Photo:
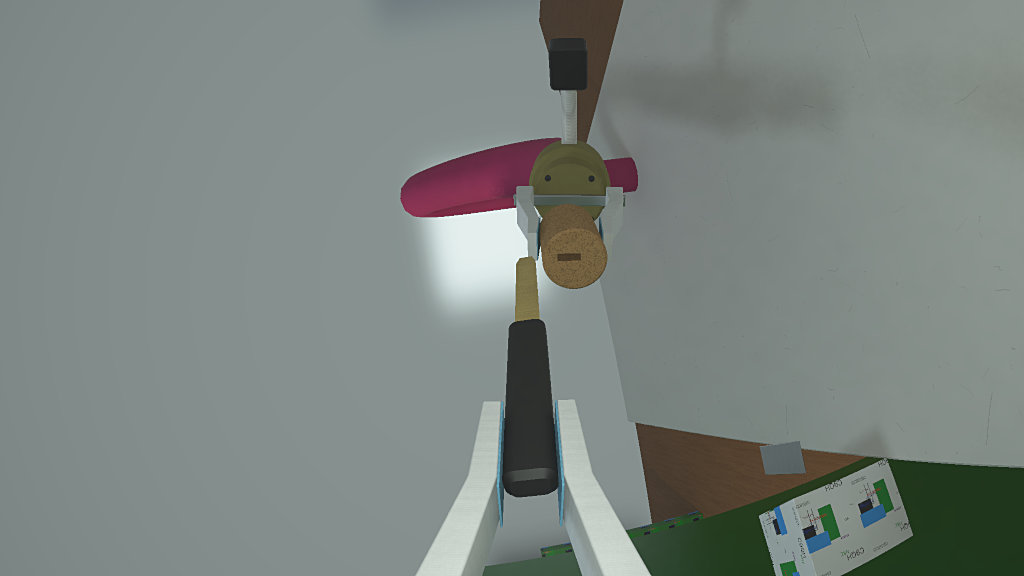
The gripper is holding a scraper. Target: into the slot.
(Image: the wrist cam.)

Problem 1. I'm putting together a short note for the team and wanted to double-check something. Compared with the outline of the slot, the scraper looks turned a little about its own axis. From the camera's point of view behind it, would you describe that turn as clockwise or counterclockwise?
Counterclockwise

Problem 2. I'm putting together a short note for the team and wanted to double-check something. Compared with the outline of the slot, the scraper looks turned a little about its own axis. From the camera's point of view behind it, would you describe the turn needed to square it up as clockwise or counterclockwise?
Clockwise

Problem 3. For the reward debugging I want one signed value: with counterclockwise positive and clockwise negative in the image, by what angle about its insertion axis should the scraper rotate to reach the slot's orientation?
-8°

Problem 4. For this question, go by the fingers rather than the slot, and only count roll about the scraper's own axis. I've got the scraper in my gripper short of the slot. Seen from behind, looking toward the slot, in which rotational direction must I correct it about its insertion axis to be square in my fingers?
Clockwise

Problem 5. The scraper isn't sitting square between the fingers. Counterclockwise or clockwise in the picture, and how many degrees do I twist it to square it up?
Clockwise, 8°

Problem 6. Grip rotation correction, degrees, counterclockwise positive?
-8°

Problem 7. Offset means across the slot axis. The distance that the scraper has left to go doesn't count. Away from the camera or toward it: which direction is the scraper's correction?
Away from the camera.

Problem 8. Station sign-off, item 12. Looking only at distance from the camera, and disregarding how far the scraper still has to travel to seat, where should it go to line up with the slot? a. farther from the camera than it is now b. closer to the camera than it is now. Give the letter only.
a

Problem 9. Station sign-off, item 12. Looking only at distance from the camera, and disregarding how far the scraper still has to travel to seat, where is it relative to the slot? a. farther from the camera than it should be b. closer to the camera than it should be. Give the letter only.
b

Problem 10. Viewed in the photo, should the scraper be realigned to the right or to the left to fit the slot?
Right

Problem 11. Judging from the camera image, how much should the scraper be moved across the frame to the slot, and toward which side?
23.6 mm toward the right
